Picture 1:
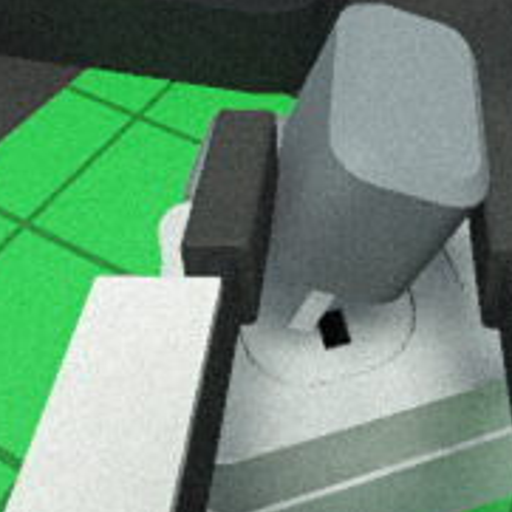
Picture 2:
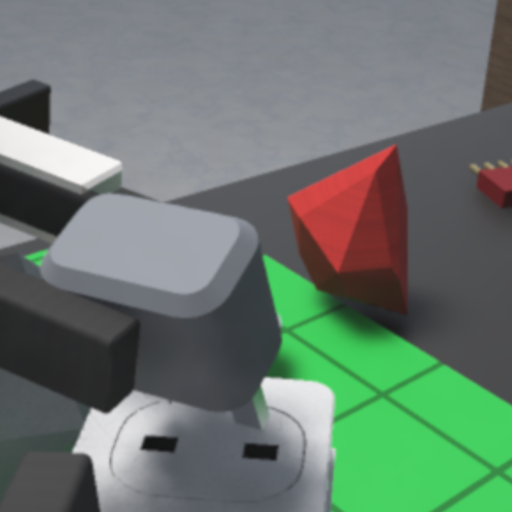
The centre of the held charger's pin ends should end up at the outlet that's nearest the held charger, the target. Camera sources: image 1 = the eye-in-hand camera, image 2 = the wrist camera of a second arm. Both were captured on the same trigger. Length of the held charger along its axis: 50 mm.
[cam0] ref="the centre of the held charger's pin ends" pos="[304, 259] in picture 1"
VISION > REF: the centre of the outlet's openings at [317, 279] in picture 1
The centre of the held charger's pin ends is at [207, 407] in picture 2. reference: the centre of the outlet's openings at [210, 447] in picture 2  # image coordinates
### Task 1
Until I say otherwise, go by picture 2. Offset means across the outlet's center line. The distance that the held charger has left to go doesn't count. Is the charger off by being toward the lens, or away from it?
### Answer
Away from the lens, 2.9 mm.
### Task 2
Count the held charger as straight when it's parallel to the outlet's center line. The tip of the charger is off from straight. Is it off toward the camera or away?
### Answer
away
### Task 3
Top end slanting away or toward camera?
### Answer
toward
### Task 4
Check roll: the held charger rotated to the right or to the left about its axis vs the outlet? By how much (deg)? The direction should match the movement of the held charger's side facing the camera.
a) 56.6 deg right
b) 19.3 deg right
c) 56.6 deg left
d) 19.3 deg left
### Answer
d
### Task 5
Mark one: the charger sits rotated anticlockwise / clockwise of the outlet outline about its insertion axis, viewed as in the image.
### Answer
clockwise
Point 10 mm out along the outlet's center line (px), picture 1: [317, 247]
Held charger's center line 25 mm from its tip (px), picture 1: [354, 181]
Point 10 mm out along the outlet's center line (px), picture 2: [209, 411]
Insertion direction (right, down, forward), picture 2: [-0.06, 0.82, 0.57]
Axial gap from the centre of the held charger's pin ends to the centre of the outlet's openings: 8.7 mm
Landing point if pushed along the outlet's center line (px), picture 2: [207, 439]
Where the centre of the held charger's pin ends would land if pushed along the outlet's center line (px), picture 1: [304, 286]
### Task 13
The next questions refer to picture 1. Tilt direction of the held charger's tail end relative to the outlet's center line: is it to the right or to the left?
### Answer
Right
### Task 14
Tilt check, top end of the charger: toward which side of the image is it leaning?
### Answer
Right
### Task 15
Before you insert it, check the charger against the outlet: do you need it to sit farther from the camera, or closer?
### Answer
Farther
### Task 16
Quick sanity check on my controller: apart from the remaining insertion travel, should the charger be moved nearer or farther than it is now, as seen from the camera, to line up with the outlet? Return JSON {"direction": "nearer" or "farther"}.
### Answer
{"direction": "farther"}
